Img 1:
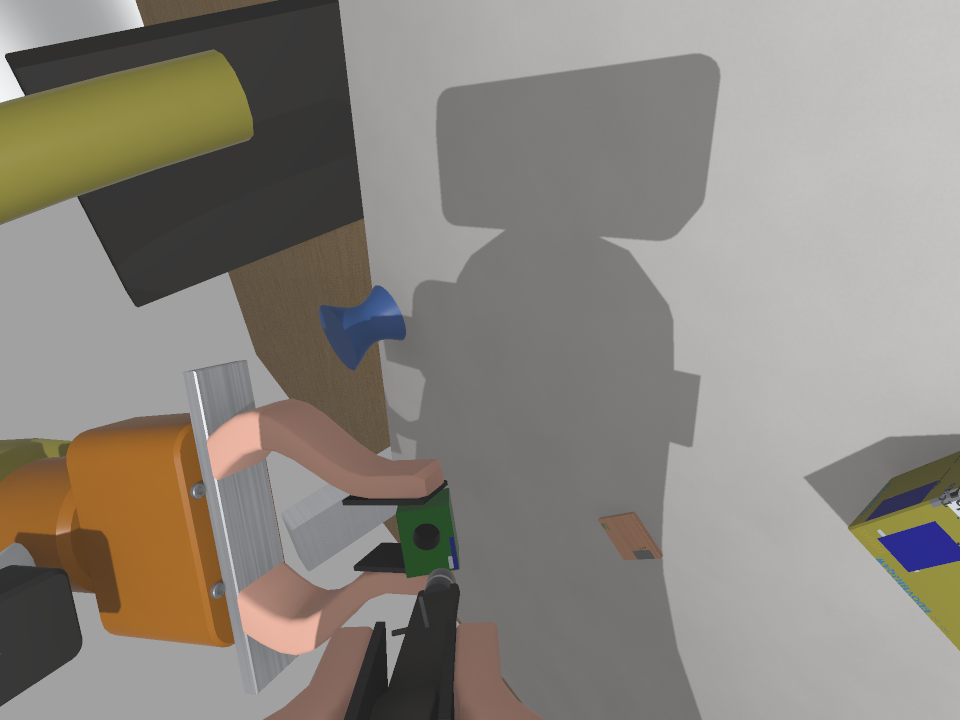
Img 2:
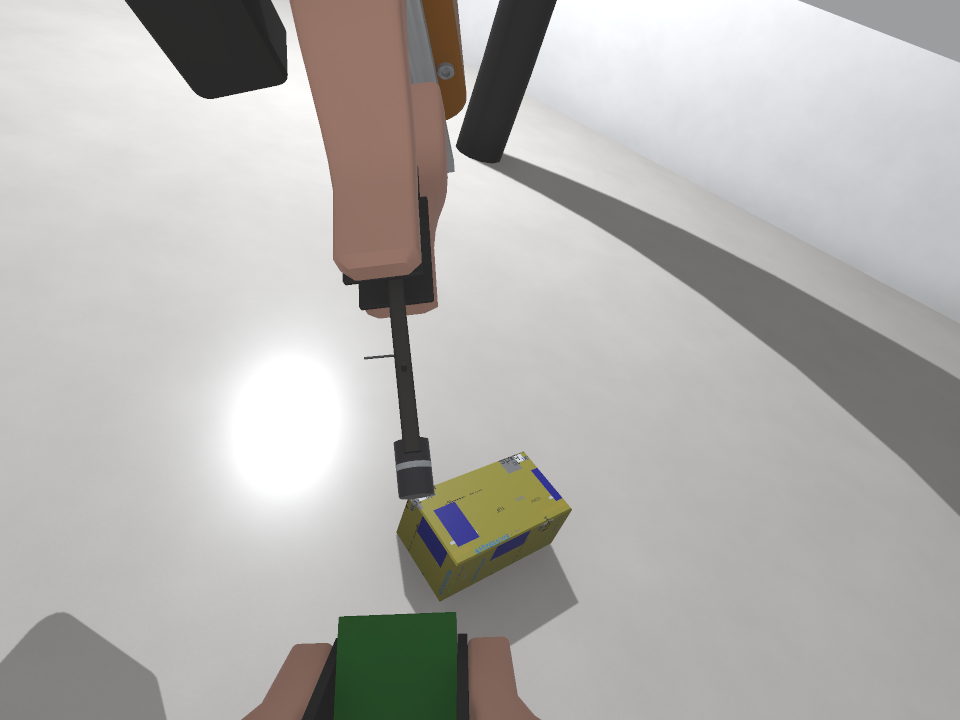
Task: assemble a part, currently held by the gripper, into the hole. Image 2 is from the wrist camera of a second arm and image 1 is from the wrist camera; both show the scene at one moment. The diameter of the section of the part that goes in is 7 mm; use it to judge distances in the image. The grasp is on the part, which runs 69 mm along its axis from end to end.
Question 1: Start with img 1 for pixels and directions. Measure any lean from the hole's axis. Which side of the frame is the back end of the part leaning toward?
Left
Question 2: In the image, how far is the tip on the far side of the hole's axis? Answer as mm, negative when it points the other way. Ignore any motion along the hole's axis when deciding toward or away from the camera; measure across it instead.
+2.8
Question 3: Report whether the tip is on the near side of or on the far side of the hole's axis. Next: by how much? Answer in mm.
far side, 2.8 mm
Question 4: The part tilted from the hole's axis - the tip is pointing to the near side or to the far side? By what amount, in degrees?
far side, 5°
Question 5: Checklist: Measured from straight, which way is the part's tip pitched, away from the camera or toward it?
The tip is pitched 5° away from the camera.
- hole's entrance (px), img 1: (426, 536)
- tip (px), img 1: (441, 581)
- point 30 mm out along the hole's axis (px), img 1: (421, 586)
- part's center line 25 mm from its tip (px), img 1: (431, 625)
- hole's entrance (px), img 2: (392, 614)
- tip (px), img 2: (416, 496)
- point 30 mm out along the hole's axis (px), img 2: (395, 445)
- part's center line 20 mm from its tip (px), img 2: (406, 397)
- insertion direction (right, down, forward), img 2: [0.04, 0.92, -0.38]
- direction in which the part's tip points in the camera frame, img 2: [0.14, 0.94, -0.33]
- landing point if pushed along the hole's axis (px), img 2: (416, 613)
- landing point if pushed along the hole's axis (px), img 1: (442, 547)
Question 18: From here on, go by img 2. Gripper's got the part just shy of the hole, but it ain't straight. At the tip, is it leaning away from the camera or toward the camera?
Away
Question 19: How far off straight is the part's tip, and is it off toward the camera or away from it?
3°, away from the camera
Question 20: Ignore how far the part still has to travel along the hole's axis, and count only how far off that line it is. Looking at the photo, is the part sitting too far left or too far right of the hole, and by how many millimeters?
Too far right, 4.1 mm
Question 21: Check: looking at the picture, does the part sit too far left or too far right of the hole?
Too far right
